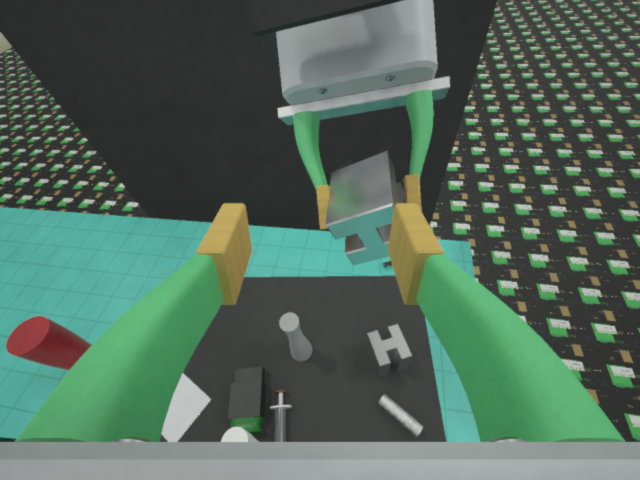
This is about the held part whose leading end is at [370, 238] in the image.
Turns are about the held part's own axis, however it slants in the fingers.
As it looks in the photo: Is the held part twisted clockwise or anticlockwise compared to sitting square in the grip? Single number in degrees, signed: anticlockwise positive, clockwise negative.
+16
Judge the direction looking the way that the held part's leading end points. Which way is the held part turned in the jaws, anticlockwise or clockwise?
Clockwise
